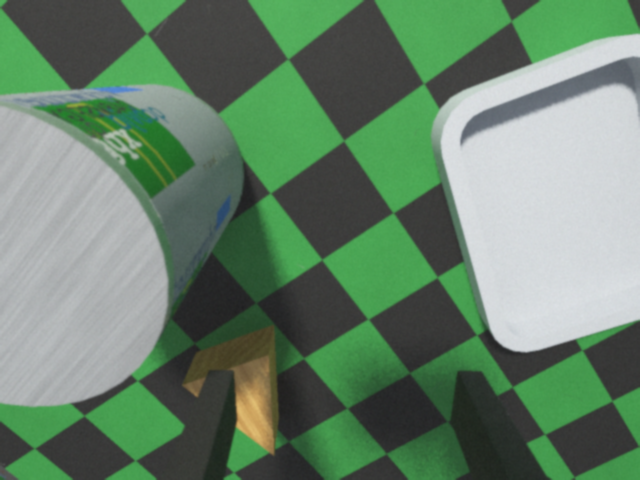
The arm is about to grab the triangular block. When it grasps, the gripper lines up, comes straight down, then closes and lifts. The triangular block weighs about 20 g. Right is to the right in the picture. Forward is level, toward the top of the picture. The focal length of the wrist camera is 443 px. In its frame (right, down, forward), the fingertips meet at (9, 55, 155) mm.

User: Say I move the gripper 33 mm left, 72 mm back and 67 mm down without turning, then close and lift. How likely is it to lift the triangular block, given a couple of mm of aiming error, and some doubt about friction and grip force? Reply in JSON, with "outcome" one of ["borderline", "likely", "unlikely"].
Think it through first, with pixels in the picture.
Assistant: Open fingertips: (204, 419) and (343, 420)
Their height above the table: 8 mm
Way in: clear.
The fingers overlap it by 19 mm from their tips.
Width at the pads: 15 mm
Once gripped, the pads press on it about 20° from head-on.
Weight: about 20 g
Center of mass: (246, 382), 28 mm horizontally from the middle of where it's gripped
The pads can hold that.
Answer: {"outcome": "likely"}

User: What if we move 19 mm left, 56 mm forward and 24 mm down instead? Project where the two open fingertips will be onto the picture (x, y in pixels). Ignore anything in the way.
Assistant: (184, 223) and (398, 224)

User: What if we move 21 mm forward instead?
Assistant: (231, 344) and (460, 345)

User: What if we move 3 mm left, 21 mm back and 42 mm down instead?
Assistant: (248, 370) and (414, 371)

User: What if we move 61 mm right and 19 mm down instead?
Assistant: (401, 362) and (595, 362)
